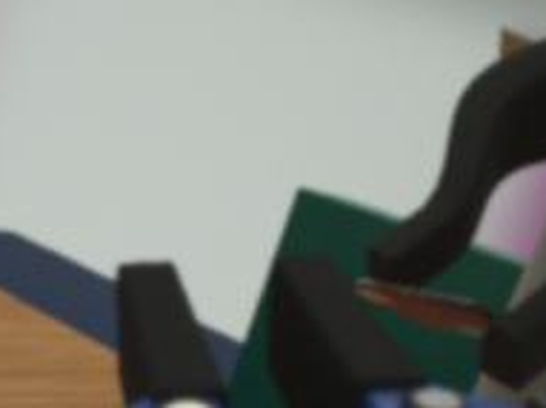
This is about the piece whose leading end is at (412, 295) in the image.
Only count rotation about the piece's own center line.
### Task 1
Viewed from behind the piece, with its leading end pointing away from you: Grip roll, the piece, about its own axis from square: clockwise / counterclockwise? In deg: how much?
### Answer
20° clockwise
